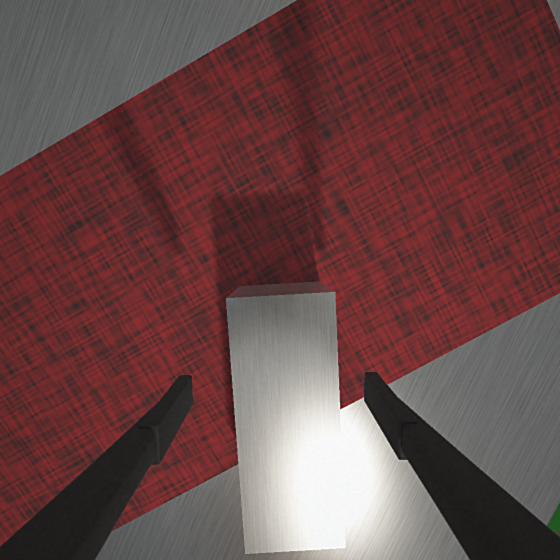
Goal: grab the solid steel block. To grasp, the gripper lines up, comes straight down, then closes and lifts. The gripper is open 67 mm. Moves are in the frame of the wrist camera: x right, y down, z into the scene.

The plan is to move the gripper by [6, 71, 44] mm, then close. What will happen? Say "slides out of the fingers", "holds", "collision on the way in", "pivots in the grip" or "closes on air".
pivots in the grip

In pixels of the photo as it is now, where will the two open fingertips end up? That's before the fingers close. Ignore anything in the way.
[229, 488] and [352, 486]
